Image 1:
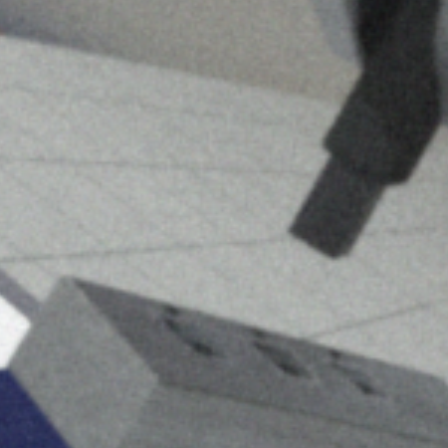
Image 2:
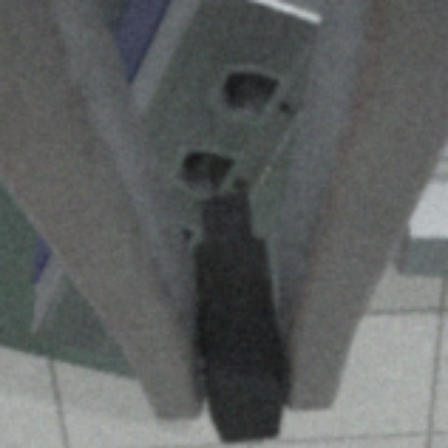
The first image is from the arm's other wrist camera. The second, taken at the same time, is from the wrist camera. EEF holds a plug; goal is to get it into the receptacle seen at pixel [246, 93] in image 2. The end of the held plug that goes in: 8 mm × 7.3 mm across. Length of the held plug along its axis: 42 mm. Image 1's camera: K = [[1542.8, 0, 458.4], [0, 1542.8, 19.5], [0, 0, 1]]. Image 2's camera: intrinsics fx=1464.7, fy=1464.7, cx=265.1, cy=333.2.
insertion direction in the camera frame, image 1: [-0.54, 0.84, 0.03]
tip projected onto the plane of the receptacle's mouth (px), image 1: (249, 352)
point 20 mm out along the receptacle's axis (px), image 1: (281, 208)
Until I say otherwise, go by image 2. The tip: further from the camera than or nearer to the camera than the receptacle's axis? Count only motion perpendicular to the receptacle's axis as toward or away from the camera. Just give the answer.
further
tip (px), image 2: (224, 212)
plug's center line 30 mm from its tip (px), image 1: (430, 48)
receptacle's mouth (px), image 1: (198, 340)
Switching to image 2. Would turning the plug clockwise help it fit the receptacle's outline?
Yes.
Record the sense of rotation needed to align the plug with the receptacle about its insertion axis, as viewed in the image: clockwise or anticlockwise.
clockwise
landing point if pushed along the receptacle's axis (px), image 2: (221, 140)
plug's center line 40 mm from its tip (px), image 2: (247, 406)
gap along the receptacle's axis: 17.0 mm
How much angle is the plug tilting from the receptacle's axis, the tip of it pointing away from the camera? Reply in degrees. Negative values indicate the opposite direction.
+2.0
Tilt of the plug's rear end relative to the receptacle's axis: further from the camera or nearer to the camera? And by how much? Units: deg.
nearer, 2.0°
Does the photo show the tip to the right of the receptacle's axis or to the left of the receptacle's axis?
left
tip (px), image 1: (318, 245)
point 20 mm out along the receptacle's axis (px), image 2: (252, 178)
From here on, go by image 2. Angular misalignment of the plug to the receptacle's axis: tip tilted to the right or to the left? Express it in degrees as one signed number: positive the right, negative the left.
-2.4
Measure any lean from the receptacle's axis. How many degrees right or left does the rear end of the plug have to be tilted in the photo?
2.4° left.
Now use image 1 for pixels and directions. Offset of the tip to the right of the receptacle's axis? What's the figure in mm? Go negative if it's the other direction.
+6.6
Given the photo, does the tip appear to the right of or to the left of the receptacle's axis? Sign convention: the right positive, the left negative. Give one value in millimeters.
+6.6
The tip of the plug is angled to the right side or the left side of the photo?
It is angled to the right side.
